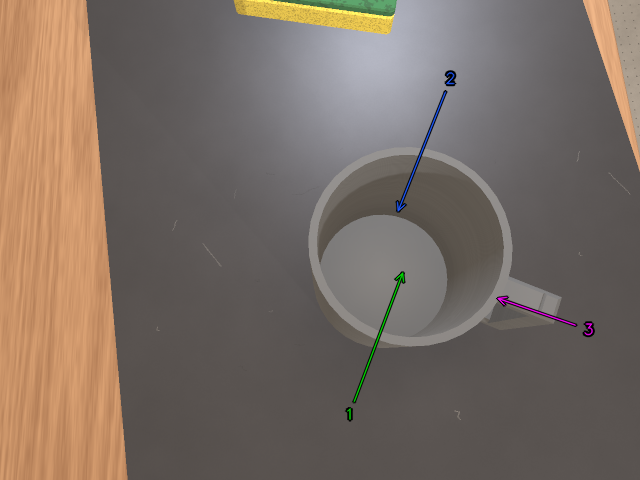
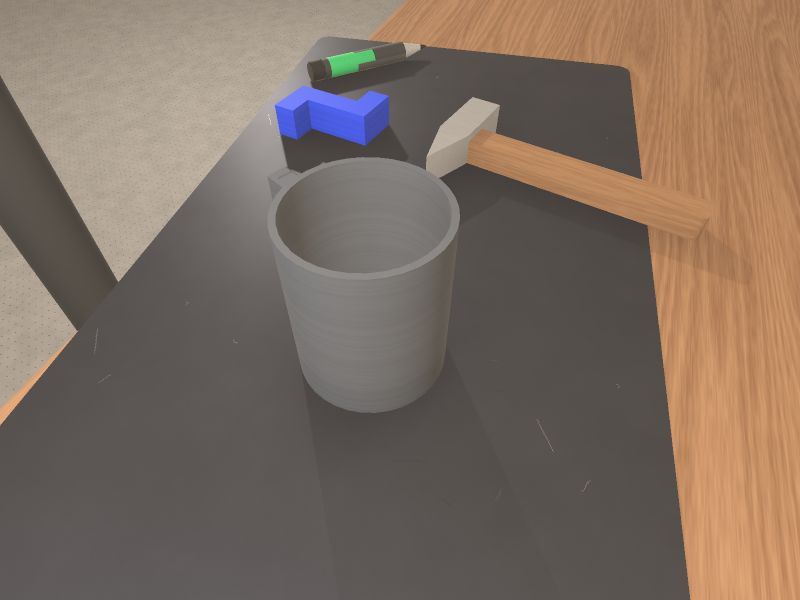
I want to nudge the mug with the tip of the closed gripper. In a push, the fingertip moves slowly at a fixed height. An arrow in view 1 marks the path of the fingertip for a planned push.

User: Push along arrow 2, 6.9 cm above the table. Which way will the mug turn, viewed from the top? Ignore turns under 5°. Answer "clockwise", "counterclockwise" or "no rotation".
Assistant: counterclockwise

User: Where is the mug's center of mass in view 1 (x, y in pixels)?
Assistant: (402, 270)
